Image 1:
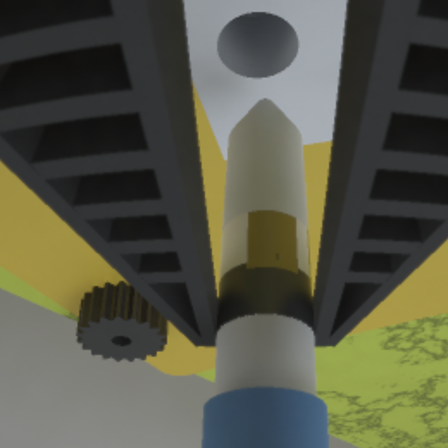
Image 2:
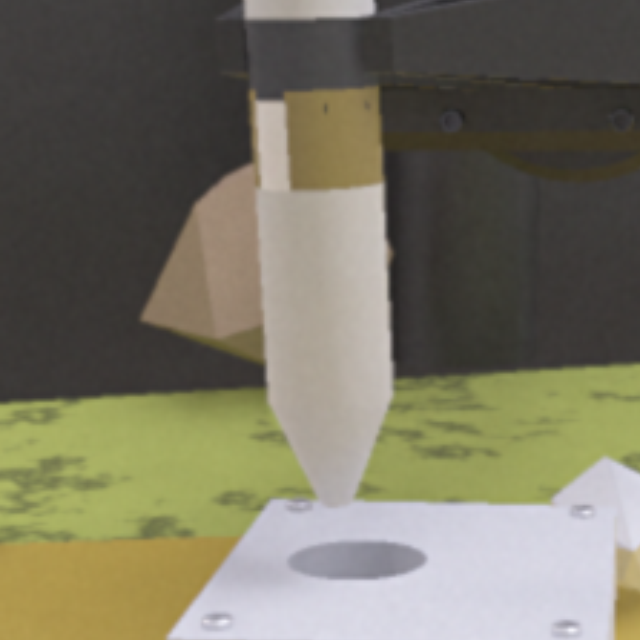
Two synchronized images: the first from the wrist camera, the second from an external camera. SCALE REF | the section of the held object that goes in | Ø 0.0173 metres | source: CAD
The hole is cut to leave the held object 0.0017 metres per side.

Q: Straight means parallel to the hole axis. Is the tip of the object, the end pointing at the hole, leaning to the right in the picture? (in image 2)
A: Yes

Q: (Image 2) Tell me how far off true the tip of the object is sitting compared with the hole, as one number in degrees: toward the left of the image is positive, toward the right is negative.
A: -2.8°
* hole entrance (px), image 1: (257, 46)

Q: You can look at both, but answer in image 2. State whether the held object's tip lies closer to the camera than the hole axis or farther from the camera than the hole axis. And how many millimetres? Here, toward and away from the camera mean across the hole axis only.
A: closer, 11.3 mm

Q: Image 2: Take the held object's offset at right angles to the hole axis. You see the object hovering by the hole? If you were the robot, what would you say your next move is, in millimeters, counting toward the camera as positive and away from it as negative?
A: -11.3 mm
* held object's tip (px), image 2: (336, 503)
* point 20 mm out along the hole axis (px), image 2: (357, 429)
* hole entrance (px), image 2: (357, 559)
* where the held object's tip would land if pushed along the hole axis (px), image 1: (263, 81)
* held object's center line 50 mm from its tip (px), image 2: (317, 154)
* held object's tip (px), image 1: (265, 105)
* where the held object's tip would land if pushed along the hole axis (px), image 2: (336, 582)
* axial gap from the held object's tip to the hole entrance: 11.8 mm
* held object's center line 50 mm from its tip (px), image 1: (265, 255)

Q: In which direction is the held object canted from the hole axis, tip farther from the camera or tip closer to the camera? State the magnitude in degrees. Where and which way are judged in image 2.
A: 0.0°

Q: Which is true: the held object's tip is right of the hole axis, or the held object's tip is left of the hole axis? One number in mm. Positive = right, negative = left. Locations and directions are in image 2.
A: -3.0

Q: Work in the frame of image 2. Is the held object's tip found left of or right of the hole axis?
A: left

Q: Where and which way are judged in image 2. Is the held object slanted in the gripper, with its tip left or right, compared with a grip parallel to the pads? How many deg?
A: 0.0°
